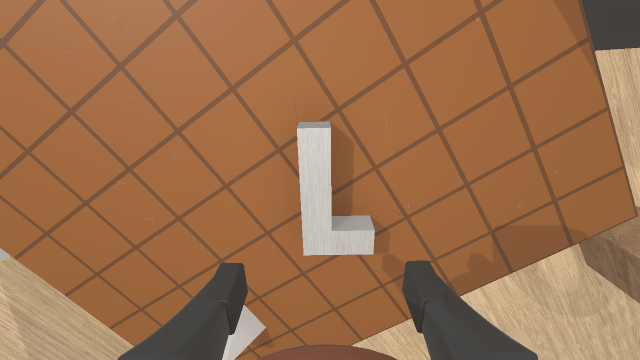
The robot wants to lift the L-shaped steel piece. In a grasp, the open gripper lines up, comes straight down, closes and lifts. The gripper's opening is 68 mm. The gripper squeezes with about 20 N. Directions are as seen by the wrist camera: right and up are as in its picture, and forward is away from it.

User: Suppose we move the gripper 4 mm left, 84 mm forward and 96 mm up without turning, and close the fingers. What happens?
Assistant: The fingers miss it, and close on air.
